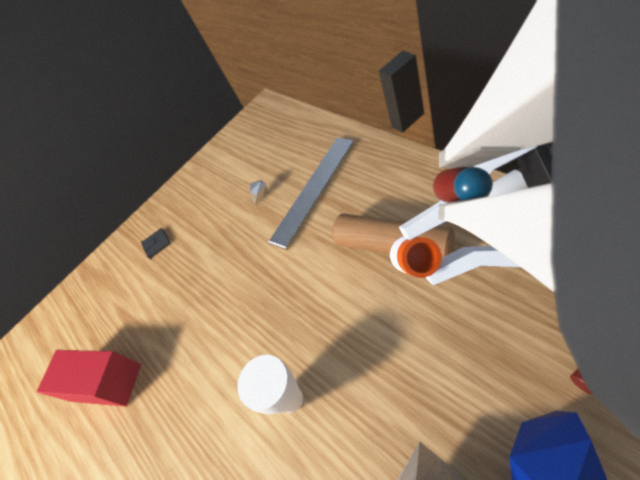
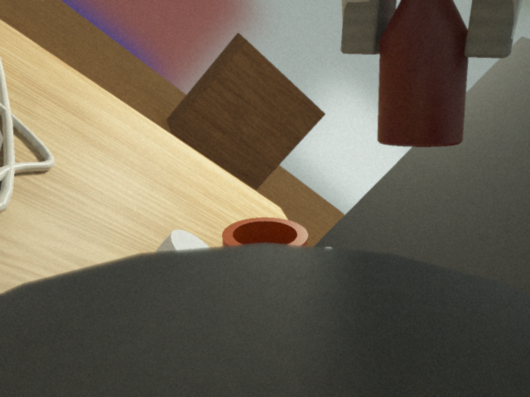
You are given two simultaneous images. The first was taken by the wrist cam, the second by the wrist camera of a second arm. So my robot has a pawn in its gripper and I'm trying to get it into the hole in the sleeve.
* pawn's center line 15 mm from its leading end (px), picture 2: [422, 59]
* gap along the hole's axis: 27.7 mm
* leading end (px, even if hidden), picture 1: [449, 185]
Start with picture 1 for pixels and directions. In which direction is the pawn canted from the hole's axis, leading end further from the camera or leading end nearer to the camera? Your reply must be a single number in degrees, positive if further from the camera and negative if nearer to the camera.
+6.3
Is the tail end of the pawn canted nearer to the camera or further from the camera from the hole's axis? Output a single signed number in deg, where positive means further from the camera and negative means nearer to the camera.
-6.3
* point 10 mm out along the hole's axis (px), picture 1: [428, 259]
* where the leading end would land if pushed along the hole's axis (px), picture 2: [403, 273]
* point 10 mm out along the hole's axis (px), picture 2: [265, 195]
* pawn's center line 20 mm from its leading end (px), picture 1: [463, 185]
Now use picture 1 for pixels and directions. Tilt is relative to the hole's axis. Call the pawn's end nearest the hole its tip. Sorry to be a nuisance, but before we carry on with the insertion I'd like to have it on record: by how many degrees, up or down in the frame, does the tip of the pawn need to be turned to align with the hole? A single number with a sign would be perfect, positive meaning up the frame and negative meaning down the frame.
-4.9°
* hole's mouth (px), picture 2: [265, 233]
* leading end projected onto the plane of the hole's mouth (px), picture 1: [429, 190]
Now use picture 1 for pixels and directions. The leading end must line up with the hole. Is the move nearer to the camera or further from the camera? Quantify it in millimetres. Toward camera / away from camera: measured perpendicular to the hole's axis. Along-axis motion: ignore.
3.7 mm nearer
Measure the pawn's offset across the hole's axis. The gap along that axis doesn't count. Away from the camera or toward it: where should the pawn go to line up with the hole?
Toward it
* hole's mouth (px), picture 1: [421, 257]
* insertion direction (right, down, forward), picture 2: [0.00, 0.94, 0.35]
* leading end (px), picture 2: [418, 142]
